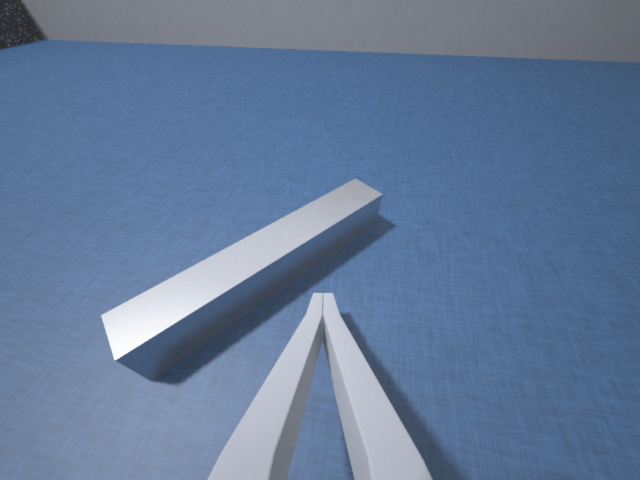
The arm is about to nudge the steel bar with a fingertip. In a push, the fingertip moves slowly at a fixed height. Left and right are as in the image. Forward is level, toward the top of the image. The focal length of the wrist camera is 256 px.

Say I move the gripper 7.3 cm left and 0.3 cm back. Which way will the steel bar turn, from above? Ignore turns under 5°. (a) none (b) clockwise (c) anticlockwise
b

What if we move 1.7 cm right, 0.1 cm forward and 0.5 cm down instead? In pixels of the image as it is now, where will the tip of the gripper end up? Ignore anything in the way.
[355, 307]
